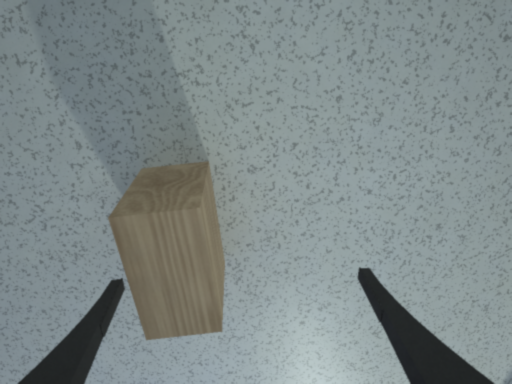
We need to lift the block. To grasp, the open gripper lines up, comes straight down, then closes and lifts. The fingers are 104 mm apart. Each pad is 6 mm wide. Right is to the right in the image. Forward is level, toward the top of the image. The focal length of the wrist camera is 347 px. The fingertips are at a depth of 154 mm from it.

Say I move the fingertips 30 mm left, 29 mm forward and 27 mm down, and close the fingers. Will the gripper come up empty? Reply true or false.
false

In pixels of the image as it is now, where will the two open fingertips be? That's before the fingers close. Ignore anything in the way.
(64, 198) and (285, 191)

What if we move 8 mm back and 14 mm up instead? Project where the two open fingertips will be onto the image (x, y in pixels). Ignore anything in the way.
(117, 320) and (366, 307)
